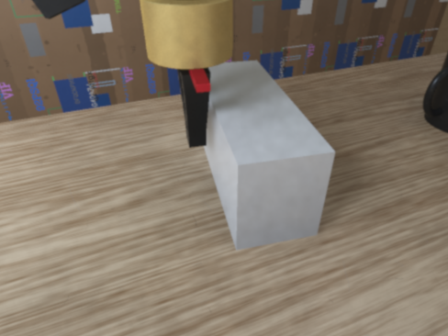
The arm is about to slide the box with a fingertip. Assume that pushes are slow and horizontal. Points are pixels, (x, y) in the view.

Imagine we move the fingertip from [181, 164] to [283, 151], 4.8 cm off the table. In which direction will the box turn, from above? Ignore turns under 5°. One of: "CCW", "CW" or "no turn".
CCW
